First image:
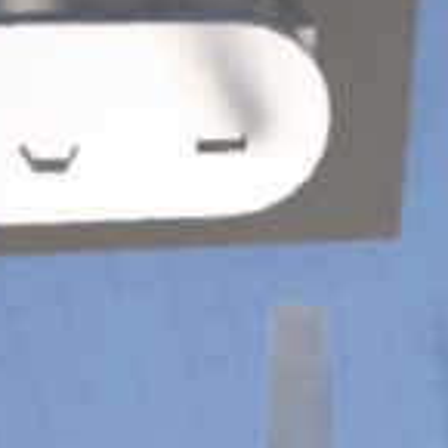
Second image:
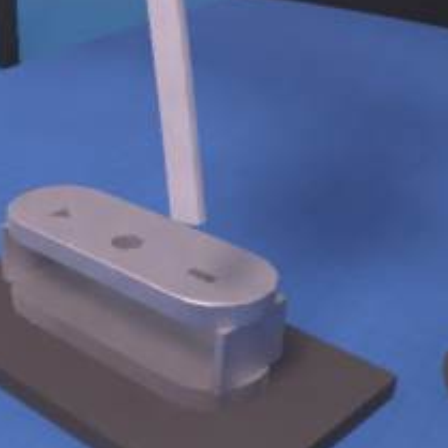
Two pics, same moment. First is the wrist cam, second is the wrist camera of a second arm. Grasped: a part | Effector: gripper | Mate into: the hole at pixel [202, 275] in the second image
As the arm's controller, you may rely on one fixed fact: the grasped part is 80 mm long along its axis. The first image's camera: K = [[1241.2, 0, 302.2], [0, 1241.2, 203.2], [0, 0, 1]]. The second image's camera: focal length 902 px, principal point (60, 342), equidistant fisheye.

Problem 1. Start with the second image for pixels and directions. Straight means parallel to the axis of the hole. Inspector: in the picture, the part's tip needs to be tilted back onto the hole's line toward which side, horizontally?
Left
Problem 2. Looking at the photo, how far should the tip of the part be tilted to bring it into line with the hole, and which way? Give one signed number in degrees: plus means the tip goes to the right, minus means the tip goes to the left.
-7.2°
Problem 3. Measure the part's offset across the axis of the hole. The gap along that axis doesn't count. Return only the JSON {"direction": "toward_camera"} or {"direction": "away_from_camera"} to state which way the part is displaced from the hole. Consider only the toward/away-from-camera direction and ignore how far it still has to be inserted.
{"direction": "toward_camera"}
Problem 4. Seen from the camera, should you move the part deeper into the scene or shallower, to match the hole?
Deeper
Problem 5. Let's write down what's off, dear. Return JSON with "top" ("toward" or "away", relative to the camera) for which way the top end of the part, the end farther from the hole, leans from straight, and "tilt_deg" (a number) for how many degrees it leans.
{"top": "away", "tilt_deg": 6.8}
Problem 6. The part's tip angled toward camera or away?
toward
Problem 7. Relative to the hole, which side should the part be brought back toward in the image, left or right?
Right
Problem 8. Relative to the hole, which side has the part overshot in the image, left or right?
Left
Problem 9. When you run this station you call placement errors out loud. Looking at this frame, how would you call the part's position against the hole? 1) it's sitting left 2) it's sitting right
1
